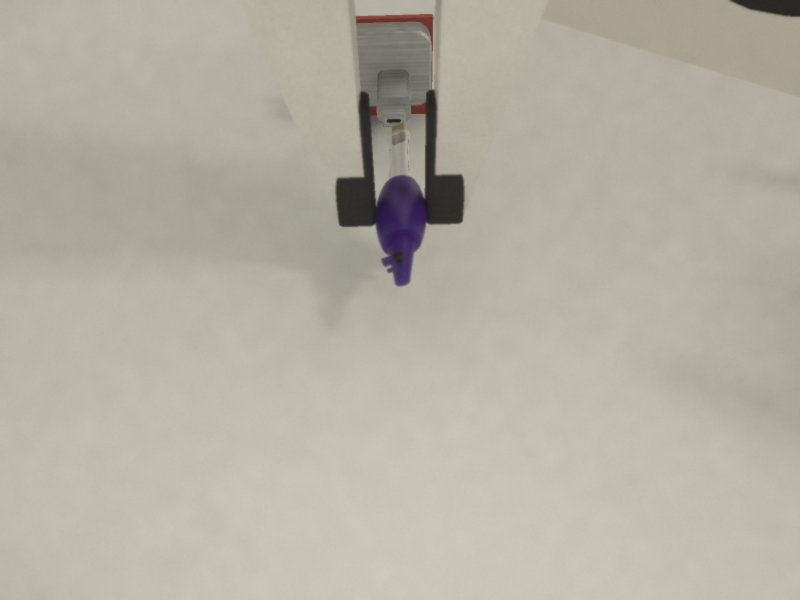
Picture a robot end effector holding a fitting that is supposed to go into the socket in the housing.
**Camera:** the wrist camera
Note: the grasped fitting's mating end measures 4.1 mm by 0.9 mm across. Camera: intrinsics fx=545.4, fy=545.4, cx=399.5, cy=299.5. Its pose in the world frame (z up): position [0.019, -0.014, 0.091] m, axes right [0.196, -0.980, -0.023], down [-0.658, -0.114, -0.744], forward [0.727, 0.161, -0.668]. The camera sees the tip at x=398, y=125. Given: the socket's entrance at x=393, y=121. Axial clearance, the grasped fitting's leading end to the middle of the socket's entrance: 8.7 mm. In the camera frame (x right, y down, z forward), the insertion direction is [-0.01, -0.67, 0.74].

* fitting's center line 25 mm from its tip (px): x=399, y=166
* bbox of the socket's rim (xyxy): [387, 119, 400, 122]
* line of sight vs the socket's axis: 24°
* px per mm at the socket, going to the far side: 3.0
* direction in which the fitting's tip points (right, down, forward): [-0.01, -0.67, 0.74]
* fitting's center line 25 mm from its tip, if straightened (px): x=399, y=166
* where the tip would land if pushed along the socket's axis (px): x=398, y=113
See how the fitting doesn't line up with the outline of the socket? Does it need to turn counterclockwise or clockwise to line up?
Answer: clockwise
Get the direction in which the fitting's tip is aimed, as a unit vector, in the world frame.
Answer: [0.98, 0.21, 0.00]
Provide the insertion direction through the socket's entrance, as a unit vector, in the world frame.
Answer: [0.98, 0.21, 0.00]
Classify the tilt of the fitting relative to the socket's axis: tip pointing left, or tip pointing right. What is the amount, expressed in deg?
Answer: 0°
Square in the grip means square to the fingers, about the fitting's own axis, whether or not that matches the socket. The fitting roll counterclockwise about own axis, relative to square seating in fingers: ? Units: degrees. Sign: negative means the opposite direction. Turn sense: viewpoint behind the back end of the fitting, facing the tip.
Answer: 20
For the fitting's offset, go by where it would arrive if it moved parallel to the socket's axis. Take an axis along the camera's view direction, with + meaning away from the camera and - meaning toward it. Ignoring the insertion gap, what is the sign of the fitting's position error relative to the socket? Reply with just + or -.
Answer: -
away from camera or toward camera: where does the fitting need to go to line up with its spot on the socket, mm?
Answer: away from camera, 2.3 mm
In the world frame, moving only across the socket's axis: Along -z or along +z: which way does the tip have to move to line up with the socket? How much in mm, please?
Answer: 2.3 mm -z
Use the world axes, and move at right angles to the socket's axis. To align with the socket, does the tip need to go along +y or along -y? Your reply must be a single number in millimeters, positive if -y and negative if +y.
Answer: -1.3
